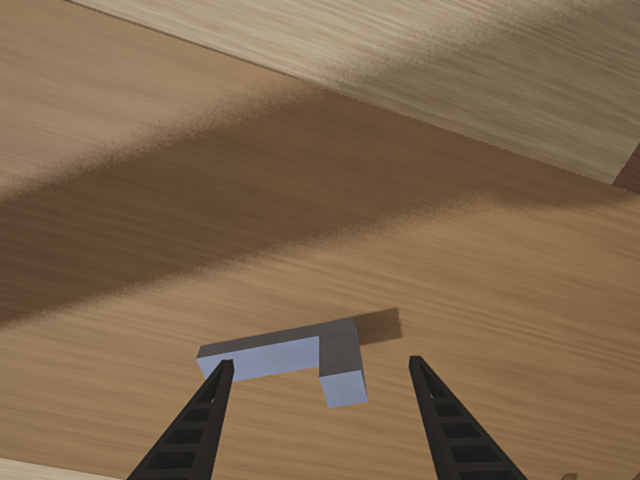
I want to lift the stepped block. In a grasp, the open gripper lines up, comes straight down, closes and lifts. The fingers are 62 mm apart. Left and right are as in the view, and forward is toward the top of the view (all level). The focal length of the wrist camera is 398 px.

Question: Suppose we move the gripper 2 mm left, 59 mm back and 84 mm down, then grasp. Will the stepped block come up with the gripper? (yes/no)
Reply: no

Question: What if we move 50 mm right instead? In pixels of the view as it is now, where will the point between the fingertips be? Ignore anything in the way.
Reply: (462, 362)

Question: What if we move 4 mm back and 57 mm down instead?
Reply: (320, 285)

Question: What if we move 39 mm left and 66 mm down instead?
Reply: (242, 268)

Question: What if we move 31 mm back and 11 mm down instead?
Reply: (320, 399)

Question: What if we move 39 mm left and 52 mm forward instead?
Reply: (190, 230)

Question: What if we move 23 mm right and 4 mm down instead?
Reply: (383, 355)

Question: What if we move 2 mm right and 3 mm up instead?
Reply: (327, 369)

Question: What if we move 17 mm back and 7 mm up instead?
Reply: (321, 413)
